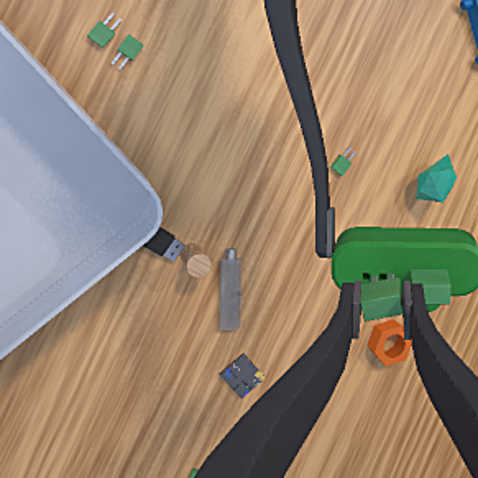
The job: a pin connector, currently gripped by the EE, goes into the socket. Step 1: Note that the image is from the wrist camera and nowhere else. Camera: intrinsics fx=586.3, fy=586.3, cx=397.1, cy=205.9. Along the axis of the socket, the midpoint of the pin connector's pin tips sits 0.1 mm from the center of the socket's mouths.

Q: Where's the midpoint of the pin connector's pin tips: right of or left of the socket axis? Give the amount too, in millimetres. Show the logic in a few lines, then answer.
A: Tip at (382, 277), socket at (374, 277)
Gap along the axis ≈ 0.1 mm
Pushed straight in, it lands at (382, 277)
Its miss has a component of 7.9 px right
Scale that way ≈ 3.24 px/mm
Offset = 7.9 / 3.24 = 2.4 mm
So: Right, 2.4 mm

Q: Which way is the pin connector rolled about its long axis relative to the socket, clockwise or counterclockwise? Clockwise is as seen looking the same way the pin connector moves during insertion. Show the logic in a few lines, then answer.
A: Across its tip, its midline runs from (372, 279) to (393, 275)
Matched to the socket, that would run from (371, 277) to (393, 277)
So it's rolled about 13° counterclockwise
So: Counterclockwise

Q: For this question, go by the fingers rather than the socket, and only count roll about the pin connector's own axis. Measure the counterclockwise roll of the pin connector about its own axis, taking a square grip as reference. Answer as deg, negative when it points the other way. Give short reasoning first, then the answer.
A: Across its tip, its midline runs from (372, 279) to (393, 275)
Square in the fingers, that would run from (371, 277) to (393, 277)
So it's rolled about 13° counterclockwise
So: +13

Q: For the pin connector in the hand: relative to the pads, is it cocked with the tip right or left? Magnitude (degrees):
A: 0°

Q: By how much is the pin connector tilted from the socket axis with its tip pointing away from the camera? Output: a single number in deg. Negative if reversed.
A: 0

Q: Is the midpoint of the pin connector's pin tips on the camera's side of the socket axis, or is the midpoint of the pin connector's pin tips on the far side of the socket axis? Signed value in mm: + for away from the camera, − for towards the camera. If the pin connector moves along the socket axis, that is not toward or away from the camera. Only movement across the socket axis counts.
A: -0.1

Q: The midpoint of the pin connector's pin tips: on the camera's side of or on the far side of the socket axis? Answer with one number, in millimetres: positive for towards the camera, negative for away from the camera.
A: +0.1
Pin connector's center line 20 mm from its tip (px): (382, 305)
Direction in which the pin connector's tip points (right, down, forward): [-0.02, -0.27, 0.96]
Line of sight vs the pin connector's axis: 22°
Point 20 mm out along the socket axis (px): (373, 305)
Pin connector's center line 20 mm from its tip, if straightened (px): (382, 305)
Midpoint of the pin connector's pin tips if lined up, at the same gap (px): (374, 277)
